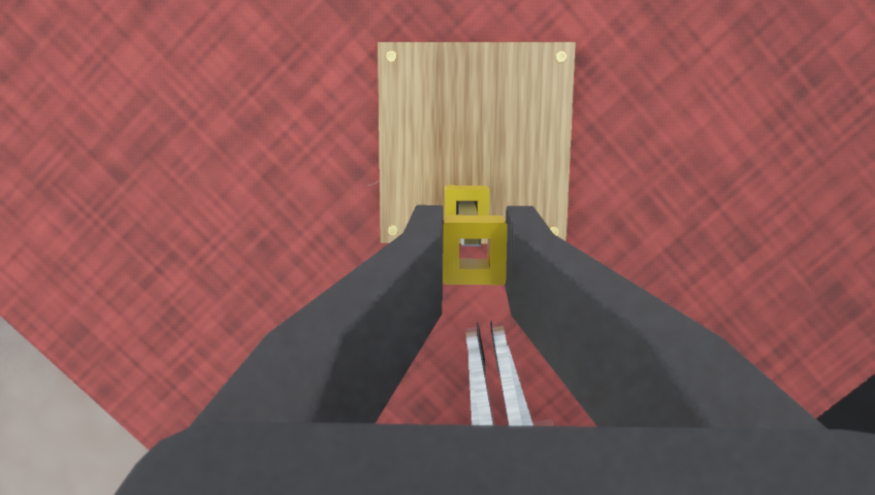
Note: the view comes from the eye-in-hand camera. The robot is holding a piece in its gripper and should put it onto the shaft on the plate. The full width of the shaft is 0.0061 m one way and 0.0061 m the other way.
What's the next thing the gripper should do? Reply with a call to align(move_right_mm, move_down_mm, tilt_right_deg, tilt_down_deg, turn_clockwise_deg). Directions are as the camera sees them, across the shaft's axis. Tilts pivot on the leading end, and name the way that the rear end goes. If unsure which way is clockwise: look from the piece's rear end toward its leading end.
align(0.0, 0.0, 0, 0, 0)

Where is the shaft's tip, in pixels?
[471, 236]

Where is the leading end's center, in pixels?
[472, 244]

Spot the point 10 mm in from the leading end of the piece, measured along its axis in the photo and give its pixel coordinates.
[474, 251]

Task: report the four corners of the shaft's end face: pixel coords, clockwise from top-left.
[464, 229], [479, 229], [479, 244], [463, 244]

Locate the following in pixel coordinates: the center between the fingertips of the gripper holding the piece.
[473, 243]

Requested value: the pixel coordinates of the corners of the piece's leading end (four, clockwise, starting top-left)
[443, 214], [503, 215], [501, 273], [443, 272]

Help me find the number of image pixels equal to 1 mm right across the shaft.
3.2

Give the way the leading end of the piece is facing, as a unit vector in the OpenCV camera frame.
[0.02, -0.20, 0.98]

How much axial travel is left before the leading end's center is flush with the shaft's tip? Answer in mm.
Unclear from nearly end-on: about 4 to 25 mm. A look from the side would settle it.

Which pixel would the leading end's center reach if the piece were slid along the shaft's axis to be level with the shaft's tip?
[471, 236]

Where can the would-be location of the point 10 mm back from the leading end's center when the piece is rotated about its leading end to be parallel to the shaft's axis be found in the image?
[474, 251]

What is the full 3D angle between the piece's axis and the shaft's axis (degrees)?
0°
